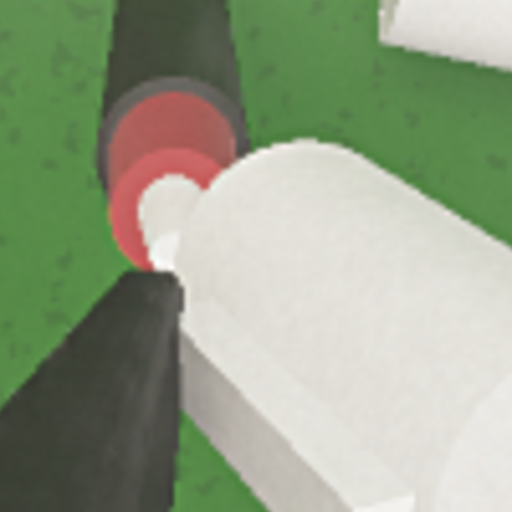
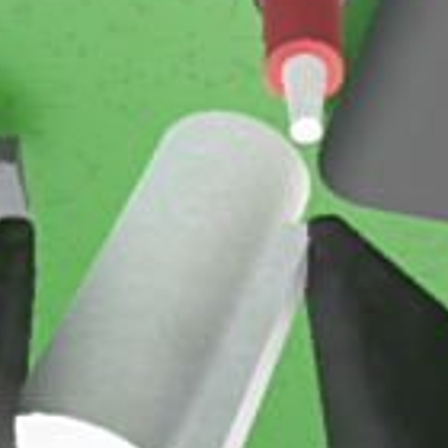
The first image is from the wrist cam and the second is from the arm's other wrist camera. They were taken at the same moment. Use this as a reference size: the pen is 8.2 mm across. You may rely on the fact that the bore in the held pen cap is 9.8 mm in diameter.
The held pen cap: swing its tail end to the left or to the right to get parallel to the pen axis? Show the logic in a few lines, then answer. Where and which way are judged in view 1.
Leading end at (293, 271)
20 mm back along its center line: (443, 394)
If it were straight, that would be at (320, 408)
The difference has a component of 125.0 px to the right
At about 22.91 px/mm, that's 125.0 / 22.91 = 5.5 mm
Its tail end leans asin(5.5 / 20) = 16° that way, so its leading end points to the left
=> left
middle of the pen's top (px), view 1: (174, 255)
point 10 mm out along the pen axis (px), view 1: (175, 313)
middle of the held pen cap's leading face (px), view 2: (234, 170)
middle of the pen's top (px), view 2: (305, 130)
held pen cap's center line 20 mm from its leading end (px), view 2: (155, 334)
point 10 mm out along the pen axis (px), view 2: (308, 206)
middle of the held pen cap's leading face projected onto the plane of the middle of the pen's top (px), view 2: (235, 132)
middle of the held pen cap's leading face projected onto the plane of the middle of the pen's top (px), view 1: (288, 243)
